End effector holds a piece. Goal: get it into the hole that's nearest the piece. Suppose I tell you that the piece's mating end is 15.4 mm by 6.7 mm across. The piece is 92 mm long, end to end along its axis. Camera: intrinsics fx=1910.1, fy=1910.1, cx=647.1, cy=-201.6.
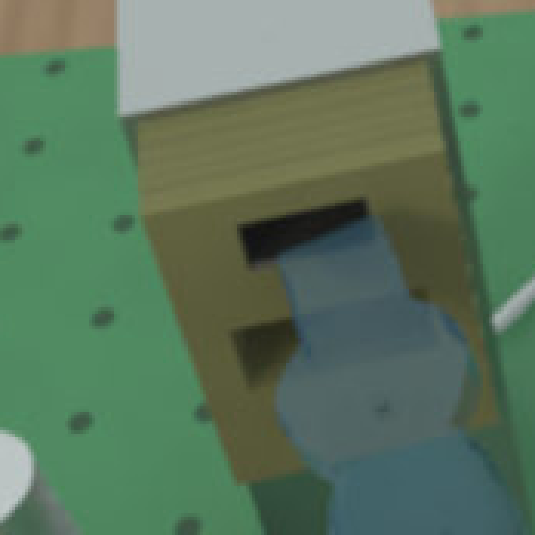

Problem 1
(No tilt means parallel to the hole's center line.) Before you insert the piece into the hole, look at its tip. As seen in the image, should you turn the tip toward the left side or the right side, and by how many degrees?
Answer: The right side, 9 degrees
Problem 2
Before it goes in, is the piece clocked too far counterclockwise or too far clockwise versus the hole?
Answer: counterclockwise
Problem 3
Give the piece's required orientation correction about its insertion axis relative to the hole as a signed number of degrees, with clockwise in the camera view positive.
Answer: 6°
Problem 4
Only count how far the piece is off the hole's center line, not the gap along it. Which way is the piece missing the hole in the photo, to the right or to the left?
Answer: It's missing it to the right.
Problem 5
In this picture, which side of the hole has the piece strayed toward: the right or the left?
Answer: It has strayed toward the right.
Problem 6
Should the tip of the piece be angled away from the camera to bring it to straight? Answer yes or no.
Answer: yes
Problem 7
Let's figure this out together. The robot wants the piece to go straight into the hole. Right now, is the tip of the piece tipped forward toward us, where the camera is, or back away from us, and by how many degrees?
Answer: Forward toward us, 7 degrees.
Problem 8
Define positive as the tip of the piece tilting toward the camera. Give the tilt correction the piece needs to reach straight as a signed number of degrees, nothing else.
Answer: -7
